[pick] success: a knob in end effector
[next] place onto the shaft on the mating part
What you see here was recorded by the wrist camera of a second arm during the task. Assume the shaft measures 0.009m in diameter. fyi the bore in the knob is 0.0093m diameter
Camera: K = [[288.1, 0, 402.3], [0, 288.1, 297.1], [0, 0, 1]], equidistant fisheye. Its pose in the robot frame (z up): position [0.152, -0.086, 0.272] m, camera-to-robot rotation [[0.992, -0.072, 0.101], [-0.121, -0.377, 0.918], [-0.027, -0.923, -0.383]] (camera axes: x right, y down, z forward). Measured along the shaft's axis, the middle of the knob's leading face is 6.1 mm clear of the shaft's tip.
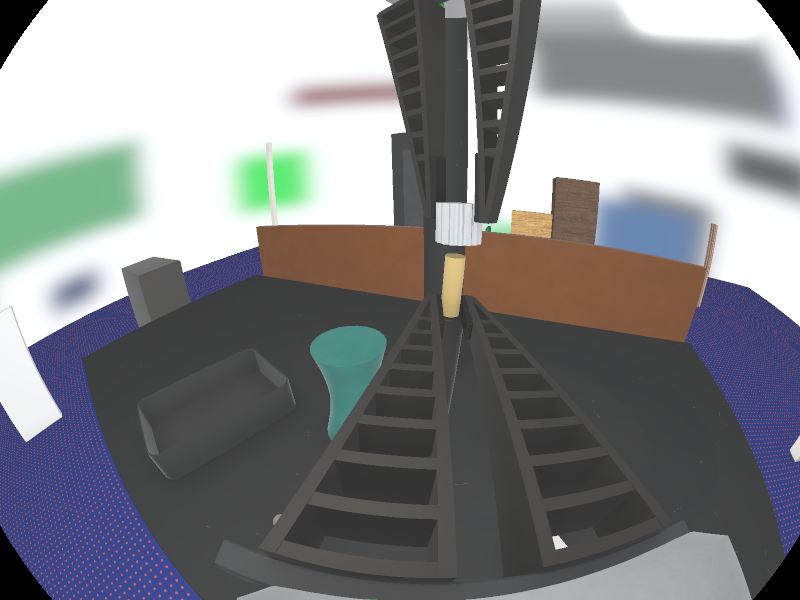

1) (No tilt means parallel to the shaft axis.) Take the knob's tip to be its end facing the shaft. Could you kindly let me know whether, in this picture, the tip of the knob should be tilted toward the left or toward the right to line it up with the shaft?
The tip should be tilted toward the left.

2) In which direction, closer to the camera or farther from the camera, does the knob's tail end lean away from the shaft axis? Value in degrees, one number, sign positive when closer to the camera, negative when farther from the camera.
-2.2

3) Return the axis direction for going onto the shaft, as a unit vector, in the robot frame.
[-0.06, 0.02, -1.00]

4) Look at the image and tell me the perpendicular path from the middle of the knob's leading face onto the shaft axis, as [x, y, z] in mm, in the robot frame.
[-1.1, -0.9, 0.1]

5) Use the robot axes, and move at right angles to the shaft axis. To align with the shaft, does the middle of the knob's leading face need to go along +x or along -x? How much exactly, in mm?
-x, 1.1 mm

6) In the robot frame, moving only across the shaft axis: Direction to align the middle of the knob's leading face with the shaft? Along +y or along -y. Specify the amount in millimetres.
-y, 0.9 mm
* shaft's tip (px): [455, 255]
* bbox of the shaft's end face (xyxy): [445, 253, 465, 258]
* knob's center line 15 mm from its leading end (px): [459, 207]
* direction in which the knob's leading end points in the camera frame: [0.01, 0.94, 0.35]
